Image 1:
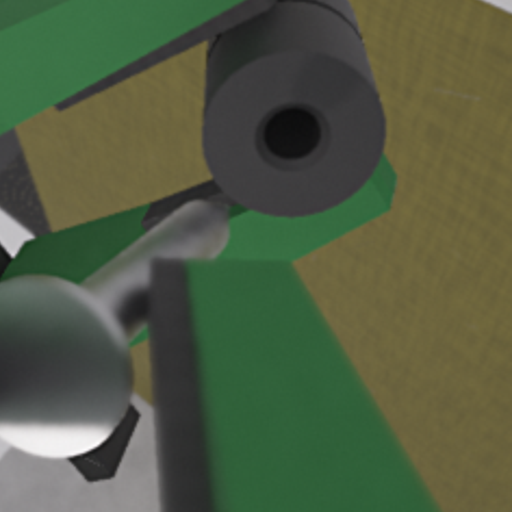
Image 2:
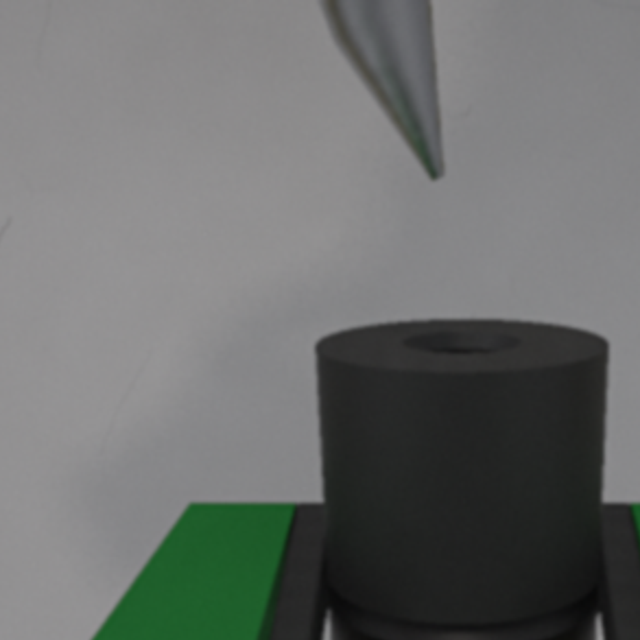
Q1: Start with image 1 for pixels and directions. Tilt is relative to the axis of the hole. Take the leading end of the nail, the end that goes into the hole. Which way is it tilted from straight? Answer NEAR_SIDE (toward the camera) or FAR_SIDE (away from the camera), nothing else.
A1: FAR_SIDE
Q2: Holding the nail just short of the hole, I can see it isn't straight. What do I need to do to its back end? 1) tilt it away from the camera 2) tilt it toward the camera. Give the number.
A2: 1
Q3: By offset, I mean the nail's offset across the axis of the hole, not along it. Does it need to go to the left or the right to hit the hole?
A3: right
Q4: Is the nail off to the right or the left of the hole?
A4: It's off to the left.
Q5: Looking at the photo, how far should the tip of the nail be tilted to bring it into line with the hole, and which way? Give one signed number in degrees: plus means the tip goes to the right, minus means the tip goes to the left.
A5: -15°
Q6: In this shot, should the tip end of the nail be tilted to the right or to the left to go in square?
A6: It should be tilted to the left.
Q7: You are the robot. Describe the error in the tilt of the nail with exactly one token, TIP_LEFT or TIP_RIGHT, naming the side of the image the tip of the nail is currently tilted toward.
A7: TIP_RIGHT
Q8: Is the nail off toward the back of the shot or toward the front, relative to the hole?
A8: Toward the back
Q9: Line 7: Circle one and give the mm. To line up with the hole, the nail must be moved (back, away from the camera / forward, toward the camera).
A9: Forward, toward the camera, 2.0 mm
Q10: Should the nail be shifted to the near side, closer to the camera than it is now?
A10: Yes
